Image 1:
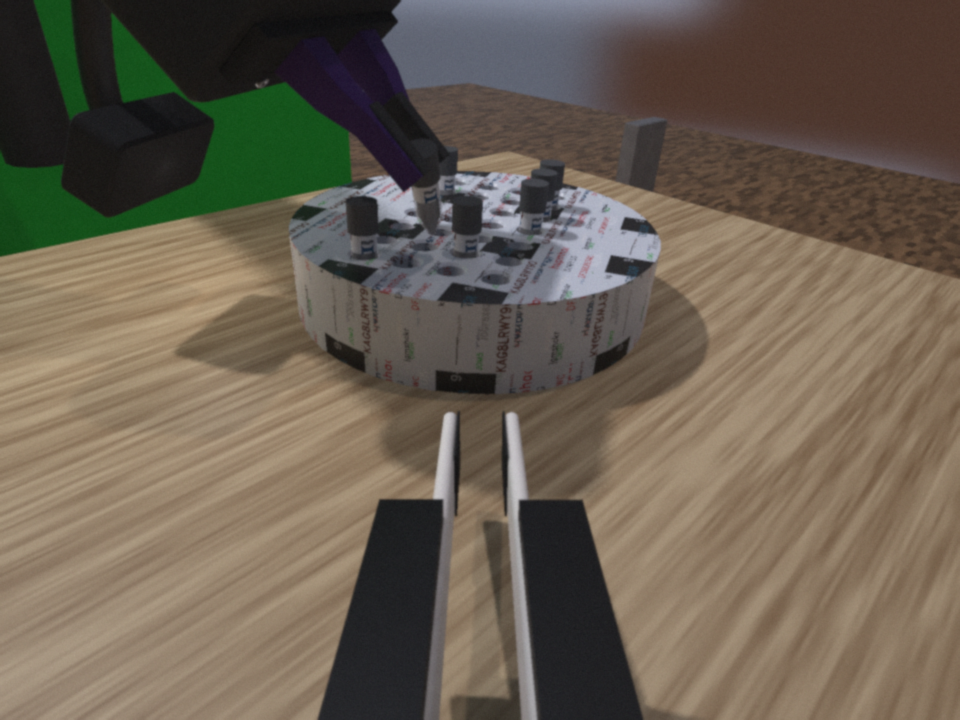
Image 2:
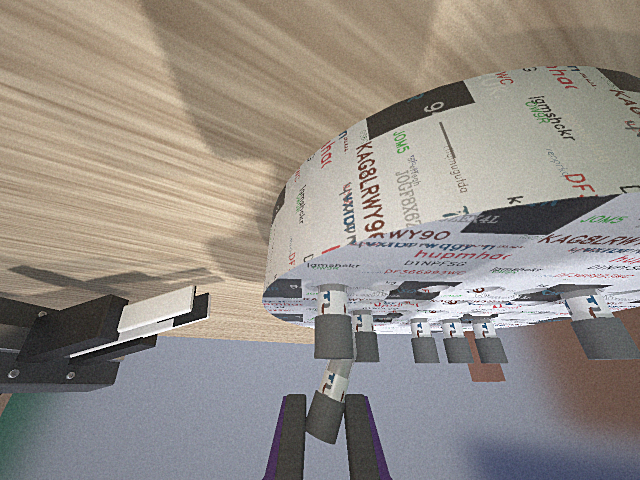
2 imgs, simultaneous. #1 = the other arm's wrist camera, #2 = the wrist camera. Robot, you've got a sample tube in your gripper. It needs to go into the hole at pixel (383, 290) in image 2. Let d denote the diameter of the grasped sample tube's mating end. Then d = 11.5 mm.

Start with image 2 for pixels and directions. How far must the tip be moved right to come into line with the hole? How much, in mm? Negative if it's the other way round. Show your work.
Tip at (351, 327), hole at (383, 290)
Gap along the axis ≈ 10.0 mm
Pushed straight in, it lands at (350, 306)
Its miss has a component of 34.5 px left
Scale that way ≈ 2.23 px/mm
Offset = 34.5 / 2.23 = 15.5 mm
=> +15.5
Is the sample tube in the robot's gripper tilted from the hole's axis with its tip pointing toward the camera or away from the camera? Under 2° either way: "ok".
Away
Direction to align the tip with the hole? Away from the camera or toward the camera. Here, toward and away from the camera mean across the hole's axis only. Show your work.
Image 2: tip at (351, 327), hole at (383, 290)
Image 1: tip at (432, 233), hole at (384, 238)
Let g be the gap along the axis, d the offset away from image 2's camera, and s the offset to the right in image 2
s ≈ -15.4 mm
In image 2 it looks 16.3 mm out along the axis: 0.96 g + 0.28 d + 0.02 s = 16.3
In image 1 it looks 21.4 mm across the axis (right is positive): 0.98 d + 0.21 s = 21.4
Solving: g = 10.0 mm, d = 25.1 mm
=> Toward
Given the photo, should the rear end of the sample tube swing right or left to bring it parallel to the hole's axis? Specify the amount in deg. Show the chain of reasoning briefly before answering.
Tip at (351, 327)
30 mm back along its center line: (330, 397)
If it were straight, that would be at (356, 402)
The difference has a component of 24.7 px left
At about 2.35 px/mm, that's 24.7 / 2.35 = 10.5 mm
Its rear end leans asin(10.5 / 30) = 20° that way, so its tip points right
=> Right, 20°
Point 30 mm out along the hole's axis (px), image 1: (382, 175)
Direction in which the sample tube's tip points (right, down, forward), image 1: [0.05, 0.61, 0.79]
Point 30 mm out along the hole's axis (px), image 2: (395, 376)
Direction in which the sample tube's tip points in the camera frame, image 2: [0.36, -0.81, 0.46]
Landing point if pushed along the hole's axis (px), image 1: (432, 254)
